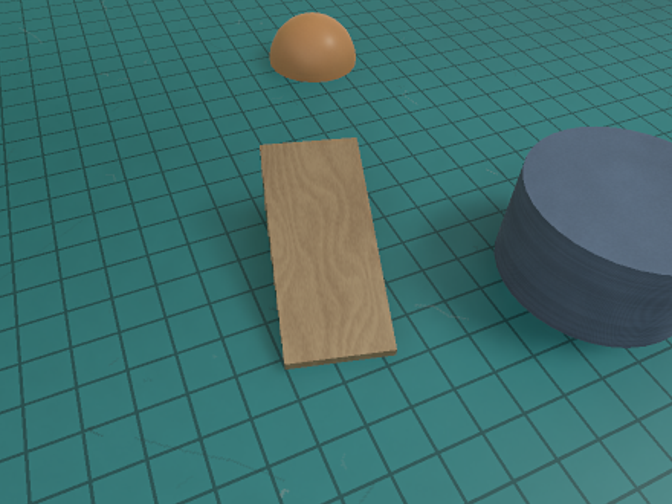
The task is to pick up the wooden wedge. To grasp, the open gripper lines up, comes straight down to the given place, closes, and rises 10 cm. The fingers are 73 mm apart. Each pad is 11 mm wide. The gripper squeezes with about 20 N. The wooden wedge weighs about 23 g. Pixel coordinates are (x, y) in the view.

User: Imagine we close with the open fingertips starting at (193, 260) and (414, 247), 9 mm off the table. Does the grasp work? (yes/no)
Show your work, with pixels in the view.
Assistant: Way in: clear.
The fingers overlap it by 10 mm from their tips.
Width at the pads: 33 mm
Once gripped, the pads press on it head-on.
Weight: about 23 g
Center of mass: (319, 232), 8 mm horizontally from the middle of where it's gripped
The pads can hold that.
Answer: yes
